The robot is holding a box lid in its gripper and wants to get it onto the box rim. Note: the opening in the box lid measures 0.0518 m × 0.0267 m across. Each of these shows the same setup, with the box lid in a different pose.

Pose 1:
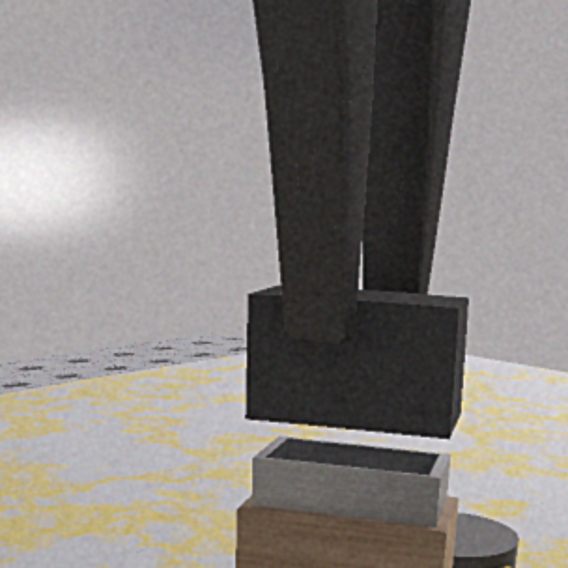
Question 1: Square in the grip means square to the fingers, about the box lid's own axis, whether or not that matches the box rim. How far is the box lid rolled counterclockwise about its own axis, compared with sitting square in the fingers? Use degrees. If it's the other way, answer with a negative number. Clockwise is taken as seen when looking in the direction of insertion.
17

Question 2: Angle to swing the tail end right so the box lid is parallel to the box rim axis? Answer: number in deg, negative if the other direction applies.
0

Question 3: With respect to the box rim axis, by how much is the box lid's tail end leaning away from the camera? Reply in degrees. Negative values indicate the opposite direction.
0

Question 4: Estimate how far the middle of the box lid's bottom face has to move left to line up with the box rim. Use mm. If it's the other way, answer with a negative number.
0.0
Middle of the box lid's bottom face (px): (356, 417)
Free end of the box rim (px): (354, 455)
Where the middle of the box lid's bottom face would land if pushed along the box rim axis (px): (354, 455)
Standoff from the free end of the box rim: 10.9 mm

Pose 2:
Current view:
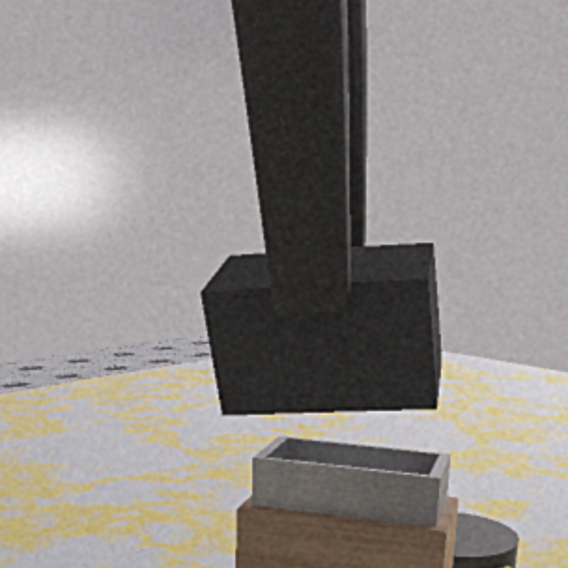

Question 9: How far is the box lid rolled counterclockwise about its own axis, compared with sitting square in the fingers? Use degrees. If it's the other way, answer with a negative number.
-2

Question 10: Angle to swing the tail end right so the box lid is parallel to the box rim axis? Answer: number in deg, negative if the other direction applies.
8

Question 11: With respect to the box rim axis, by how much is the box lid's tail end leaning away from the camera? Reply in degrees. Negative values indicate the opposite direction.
-14

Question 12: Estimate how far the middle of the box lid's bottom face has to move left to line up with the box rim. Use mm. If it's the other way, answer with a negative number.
-6.0
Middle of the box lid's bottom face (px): (335, 387)
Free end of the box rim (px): (354, 455)
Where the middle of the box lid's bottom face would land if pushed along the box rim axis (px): (332, 463)
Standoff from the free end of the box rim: 20.8 mm

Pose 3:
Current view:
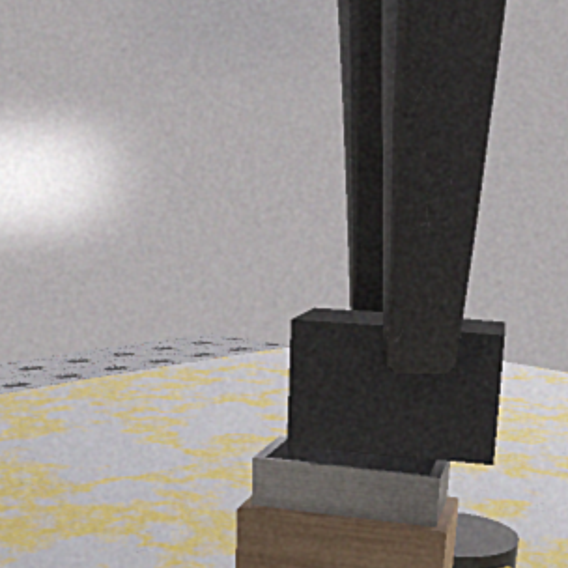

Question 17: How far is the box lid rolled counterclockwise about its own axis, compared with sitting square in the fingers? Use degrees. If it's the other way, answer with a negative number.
-20

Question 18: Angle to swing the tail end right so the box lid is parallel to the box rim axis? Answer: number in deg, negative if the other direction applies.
0

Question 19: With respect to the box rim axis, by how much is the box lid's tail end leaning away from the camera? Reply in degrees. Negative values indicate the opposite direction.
0

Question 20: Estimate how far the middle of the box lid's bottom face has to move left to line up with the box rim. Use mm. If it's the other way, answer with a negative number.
11.1
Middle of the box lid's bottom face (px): (395, 442)
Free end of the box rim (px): (354, 455)
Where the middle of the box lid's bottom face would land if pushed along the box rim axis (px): (394, 459)
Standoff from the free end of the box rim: 4.9 mm

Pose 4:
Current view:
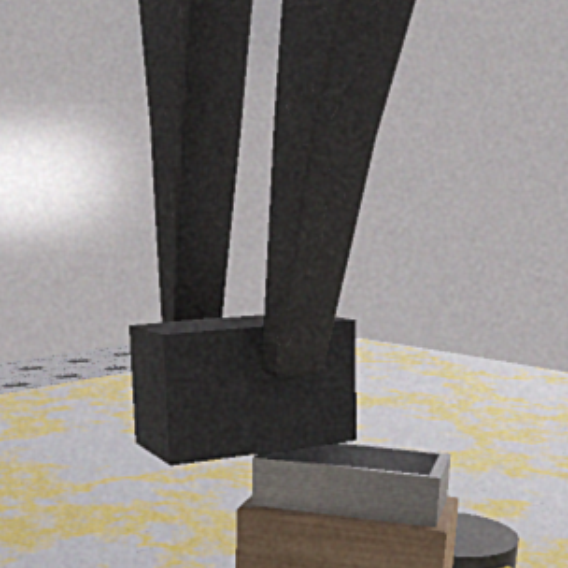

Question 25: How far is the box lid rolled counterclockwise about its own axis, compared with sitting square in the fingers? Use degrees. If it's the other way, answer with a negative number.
-18

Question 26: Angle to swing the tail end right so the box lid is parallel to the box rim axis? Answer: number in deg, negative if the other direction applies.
3

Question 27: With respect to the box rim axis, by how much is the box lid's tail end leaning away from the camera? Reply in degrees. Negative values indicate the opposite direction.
1

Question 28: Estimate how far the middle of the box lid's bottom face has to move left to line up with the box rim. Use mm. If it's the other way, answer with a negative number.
-30.7
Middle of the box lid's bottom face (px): (244, 442)
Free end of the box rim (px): (354, 455)
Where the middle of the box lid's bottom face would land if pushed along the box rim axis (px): (244, 449)
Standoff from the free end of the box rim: 2.1 mm

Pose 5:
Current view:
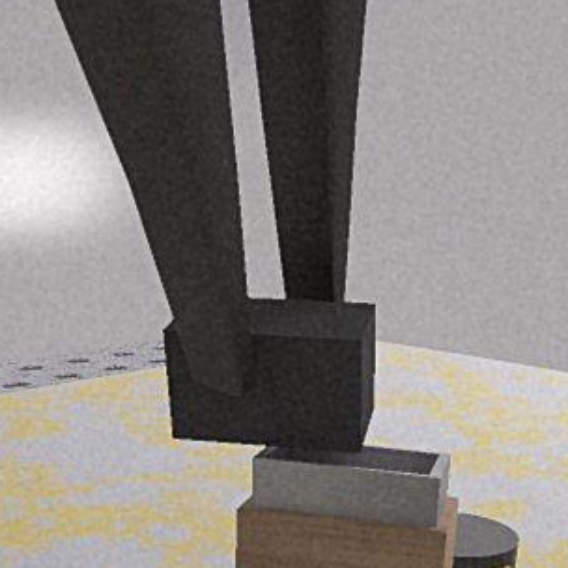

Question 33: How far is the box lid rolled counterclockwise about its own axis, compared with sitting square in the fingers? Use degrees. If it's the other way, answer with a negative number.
23

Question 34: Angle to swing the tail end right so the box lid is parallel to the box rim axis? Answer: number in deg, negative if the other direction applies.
3

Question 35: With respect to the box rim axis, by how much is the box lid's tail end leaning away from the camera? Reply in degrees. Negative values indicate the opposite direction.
-13

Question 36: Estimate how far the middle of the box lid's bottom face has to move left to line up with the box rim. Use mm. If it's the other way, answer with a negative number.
-22.9
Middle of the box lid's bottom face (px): (276, 423)
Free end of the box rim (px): (354, 455)
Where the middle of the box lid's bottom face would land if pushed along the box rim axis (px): (275, 435)
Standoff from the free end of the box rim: 3.8 mm
